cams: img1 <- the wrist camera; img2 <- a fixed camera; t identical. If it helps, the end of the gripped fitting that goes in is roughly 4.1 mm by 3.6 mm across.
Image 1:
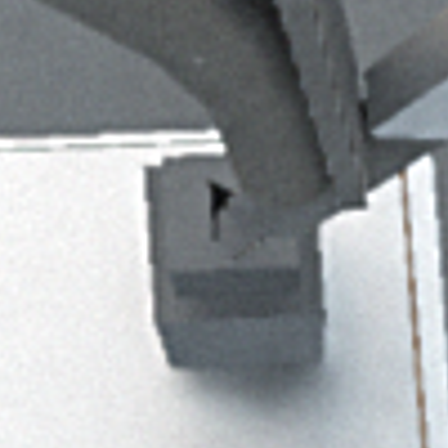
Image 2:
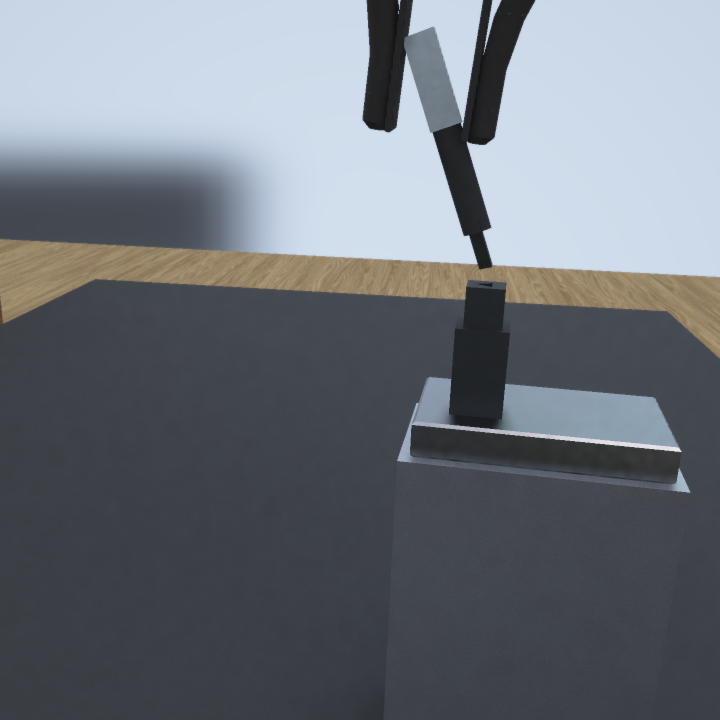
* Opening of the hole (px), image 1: (230, 210)
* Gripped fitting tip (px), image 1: (232, 241)
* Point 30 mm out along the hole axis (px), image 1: (215, 108)
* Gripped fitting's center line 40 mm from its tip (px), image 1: (440, 96)
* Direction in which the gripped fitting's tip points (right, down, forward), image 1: [-0.50, 0.10, 0.86]
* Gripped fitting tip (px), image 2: (488, 267)
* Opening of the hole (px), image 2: (486, 284)
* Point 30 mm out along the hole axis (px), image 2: (496, 167)
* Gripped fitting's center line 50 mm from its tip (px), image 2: (432, 78)
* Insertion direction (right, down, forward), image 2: [-0.03, 0.95, 0.30]
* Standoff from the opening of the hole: 4 mm
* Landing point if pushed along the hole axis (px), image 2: (486, 282)
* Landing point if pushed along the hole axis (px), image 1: (234, 252)

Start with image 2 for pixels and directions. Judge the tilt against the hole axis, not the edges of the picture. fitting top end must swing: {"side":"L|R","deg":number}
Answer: {"side":"R","deg":20.8}

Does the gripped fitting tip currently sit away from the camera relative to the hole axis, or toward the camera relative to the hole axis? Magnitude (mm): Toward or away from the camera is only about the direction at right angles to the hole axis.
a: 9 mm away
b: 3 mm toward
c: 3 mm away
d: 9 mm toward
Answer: c

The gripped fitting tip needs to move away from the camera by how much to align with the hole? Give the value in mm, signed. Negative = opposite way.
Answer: -3
